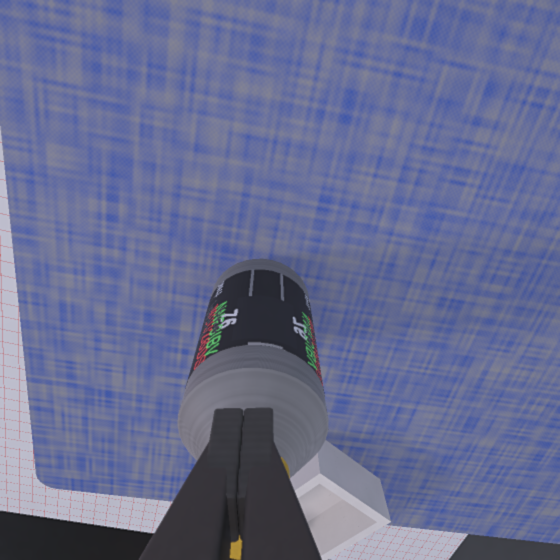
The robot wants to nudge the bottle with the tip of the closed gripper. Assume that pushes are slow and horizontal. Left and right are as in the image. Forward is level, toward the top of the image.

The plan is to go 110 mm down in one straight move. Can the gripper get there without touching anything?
No

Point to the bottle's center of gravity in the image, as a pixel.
(256, 363)
